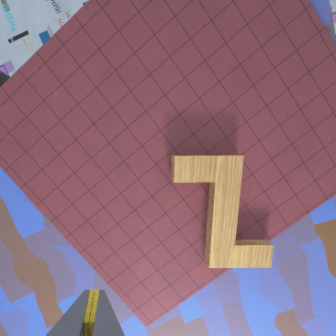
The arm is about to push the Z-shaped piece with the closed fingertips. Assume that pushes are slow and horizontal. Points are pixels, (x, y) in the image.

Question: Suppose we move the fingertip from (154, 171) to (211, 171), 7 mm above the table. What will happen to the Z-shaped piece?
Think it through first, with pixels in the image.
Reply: In the image, it goes mostly right.
The center of mass is at (222, 212).
The push's line passes above the center of mass.
Pushing right, above the center of mass, turns it clockwise.
Answer: It slides, and turns clockwise by about 20° (seen from above).
